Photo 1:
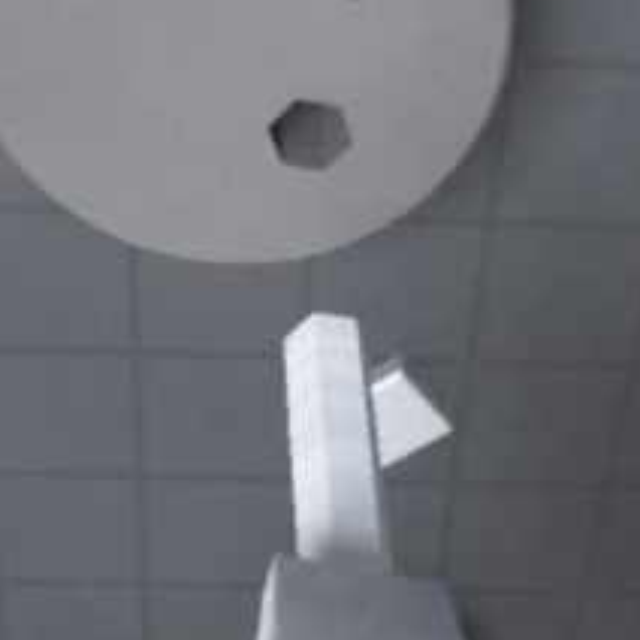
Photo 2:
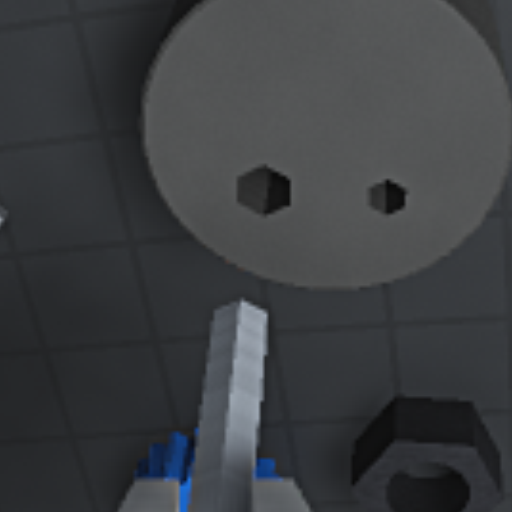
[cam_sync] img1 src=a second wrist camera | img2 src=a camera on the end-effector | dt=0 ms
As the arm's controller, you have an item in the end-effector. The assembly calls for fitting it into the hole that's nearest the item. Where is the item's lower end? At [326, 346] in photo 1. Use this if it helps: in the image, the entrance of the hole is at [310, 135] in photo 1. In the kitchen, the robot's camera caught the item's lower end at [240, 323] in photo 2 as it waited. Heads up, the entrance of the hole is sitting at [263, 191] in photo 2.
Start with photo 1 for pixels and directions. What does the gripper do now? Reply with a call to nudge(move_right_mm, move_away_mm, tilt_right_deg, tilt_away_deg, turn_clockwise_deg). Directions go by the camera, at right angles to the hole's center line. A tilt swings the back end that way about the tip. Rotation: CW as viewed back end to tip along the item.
nudge(-1.2, -0.8, -2, 1, -1)
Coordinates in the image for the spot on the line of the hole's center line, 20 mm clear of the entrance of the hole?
[312, 230]
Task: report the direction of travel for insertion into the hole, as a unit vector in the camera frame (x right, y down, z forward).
[-0.02, -0.75, 0.66]
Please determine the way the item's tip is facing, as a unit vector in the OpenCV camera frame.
[-0.06, -0.74, 0.68]
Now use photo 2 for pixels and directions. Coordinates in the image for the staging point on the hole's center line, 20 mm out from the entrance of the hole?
[254, 248]
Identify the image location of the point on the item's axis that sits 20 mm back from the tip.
[231, 405]
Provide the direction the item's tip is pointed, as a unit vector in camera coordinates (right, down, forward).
[0.08, -0.72, 0.69]
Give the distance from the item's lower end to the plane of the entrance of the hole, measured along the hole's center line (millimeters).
40.6
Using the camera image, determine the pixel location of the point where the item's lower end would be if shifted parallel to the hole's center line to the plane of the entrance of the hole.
[260, 197]
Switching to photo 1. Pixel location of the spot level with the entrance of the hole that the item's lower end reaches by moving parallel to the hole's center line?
[320, 141]
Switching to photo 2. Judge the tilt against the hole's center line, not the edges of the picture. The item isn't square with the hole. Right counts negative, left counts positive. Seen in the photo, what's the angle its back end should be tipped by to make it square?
2°
